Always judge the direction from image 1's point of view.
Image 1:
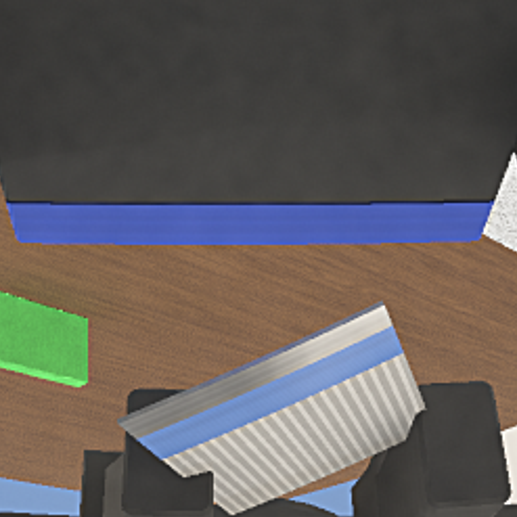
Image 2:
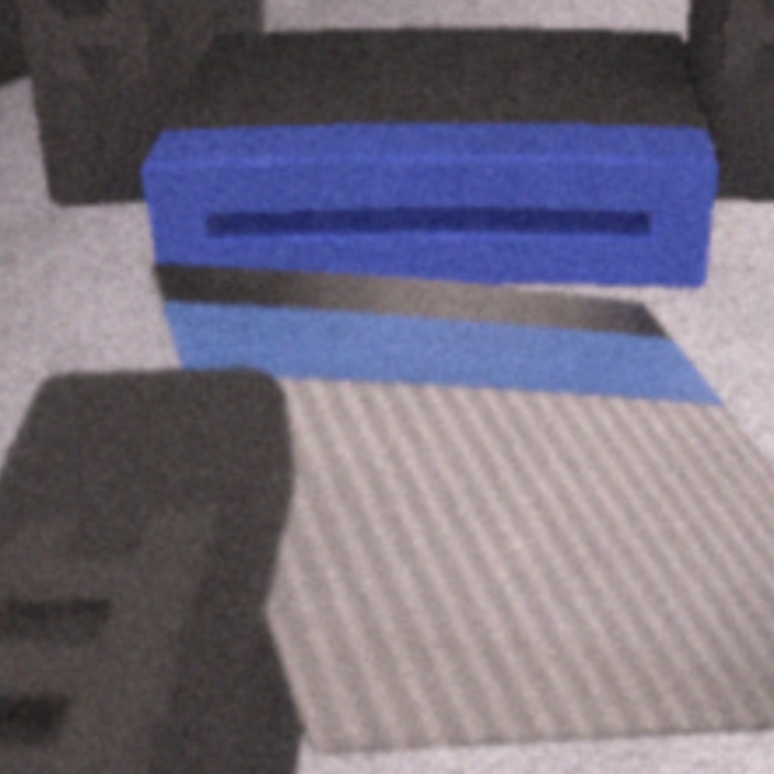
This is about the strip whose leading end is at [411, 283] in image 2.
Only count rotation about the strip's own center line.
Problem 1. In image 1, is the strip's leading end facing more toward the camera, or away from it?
toward
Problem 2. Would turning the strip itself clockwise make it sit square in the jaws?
yes
